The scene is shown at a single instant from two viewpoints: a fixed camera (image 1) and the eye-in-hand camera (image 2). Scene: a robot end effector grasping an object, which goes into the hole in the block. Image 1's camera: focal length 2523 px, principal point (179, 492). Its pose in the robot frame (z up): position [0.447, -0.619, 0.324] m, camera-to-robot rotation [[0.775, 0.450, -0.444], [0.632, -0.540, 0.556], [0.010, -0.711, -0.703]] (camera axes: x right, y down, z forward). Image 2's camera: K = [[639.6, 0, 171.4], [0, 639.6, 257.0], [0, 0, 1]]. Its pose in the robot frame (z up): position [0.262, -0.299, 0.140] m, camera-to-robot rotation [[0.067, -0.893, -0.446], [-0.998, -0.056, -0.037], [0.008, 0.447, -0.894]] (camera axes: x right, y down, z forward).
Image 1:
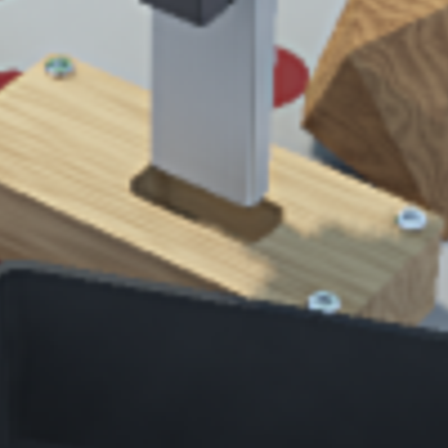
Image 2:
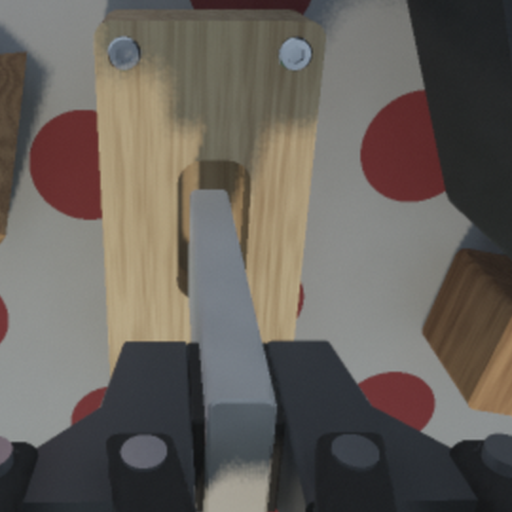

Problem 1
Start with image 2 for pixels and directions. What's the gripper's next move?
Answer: It's lined up and straight, so slide it straight in.
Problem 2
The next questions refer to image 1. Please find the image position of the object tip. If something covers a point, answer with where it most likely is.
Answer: (208, 177)
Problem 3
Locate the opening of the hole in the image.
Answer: (206, 200)
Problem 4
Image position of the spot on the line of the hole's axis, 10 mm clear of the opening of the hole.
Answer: (207, 158)
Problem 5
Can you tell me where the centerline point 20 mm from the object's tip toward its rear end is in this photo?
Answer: (210, 92)
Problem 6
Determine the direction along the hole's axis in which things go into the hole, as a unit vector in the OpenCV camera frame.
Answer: [-0.01, 0.71, 0.70]
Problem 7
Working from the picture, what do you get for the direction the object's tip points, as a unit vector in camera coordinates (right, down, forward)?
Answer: [-0.01, 0.71, 0.70]
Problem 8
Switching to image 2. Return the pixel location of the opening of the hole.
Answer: (212, 234)
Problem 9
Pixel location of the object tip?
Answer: (207, 245)
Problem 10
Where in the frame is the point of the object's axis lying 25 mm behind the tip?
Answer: (215, 310)
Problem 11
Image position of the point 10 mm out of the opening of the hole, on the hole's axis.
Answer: (216, 255)
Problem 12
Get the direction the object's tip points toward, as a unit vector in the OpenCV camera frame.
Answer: [0.00, -0.45, 0.89]
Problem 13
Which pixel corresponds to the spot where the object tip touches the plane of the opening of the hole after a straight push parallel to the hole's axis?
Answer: (206, 236)
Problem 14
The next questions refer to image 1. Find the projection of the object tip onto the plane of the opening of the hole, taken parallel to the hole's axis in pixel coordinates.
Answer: (208, 195)
